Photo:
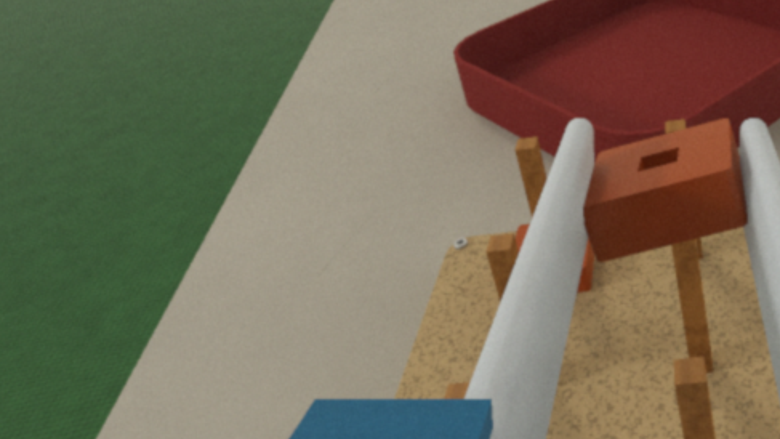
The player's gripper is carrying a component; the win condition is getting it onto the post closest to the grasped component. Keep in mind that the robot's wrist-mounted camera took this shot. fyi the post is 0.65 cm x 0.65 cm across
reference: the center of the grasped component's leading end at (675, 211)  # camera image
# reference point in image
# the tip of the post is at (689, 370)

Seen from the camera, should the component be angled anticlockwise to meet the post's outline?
Yes

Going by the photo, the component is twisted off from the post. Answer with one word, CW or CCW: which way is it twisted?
CW

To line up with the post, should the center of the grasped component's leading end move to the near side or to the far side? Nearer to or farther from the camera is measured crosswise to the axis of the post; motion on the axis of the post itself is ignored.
Far side

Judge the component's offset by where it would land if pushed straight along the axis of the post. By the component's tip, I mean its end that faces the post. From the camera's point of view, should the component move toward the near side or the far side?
Toward the far side.

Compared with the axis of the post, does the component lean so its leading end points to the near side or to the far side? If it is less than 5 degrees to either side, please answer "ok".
Near side

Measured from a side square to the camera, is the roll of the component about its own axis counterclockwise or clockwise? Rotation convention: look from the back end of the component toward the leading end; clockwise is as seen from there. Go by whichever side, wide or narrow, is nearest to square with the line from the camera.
Clockwise

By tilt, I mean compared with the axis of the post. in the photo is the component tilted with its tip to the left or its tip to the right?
right

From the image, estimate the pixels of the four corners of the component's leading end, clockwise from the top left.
(615, 199), (743, 166), (749, 226), (595, 264)

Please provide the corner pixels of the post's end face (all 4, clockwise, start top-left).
(673, 359), (704, 356), (706, 381), (674, 385)

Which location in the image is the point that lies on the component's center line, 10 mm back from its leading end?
(659, 161)

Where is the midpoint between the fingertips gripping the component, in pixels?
(666, 167)

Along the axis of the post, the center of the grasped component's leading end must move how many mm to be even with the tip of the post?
41.8 mm

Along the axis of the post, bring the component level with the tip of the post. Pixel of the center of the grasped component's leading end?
(699, 375)

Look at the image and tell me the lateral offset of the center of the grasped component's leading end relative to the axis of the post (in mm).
2.5
